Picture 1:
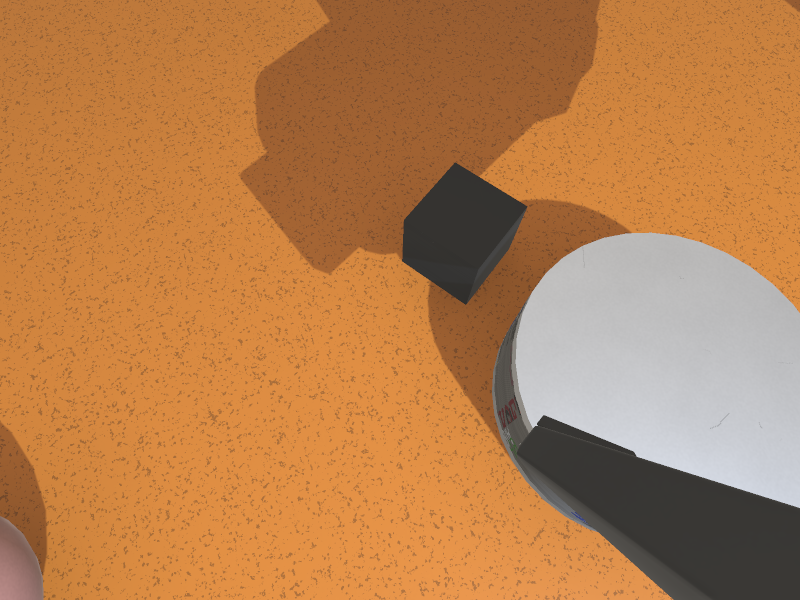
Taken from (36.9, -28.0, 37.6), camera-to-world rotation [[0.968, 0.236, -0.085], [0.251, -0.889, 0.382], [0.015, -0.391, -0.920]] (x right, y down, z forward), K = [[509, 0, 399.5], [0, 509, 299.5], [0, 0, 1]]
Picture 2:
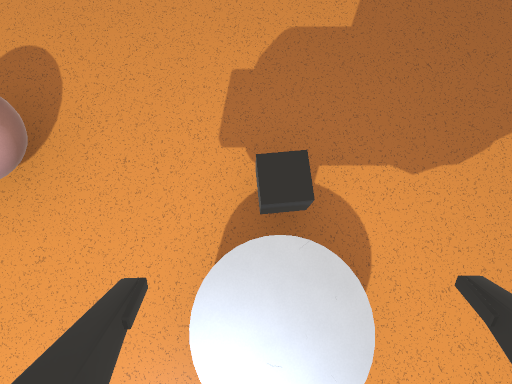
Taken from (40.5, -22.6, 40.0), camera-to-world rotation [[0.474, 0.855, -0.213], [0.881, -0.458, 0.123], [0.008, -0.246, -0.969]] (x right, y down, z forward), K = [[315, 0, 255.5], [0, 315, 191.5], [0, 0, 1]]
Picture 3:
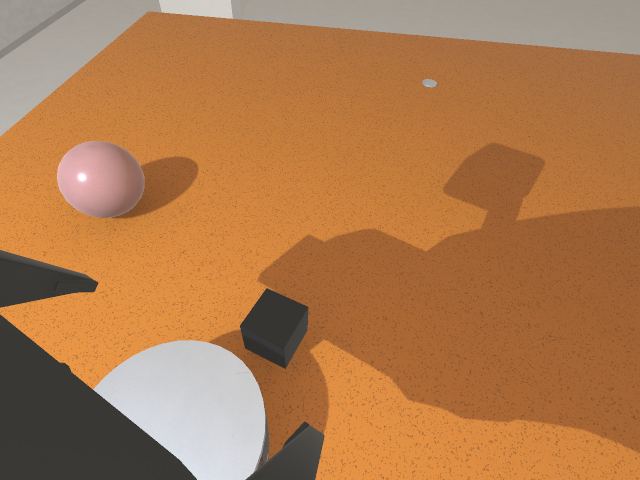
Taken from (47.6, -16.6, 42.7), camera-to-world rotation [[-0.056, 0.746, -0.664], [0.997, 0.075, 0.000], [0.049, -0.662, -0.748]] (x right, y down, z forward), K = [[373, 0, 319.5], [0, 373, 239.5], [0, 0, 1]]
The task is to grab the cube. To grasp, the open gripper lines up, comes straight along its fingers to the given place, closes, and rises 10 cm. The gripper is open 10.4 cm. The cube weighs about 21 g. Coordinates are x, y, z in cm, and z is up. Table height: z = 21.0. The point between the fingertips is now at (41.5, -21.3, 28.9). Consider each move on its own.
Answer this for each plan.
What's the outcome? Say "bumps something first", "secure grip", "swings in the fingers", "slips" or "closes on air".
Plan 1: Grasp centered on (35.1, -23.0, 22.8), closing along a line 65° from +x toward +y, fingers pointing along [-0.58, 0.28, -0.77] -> bumps something first
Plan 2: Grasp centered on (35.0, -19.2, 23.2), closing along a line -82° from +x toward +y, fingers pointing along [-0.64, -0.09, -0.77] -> slips
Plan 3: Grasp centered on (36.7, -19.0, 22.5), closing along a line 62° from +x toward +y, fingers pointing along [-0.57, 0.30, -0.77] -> secure grip
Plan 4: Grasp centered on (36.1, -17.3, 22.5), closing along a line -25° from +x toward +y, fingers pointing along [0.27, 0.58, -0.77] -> bumps something first
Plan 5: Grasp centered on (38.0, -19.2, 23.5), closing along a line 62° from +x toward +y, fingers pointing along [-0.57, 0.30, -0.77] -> secure grip
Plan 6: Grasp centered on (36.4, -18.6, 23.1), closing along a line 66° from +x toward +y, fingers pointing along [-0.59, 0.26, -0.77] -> secure grip
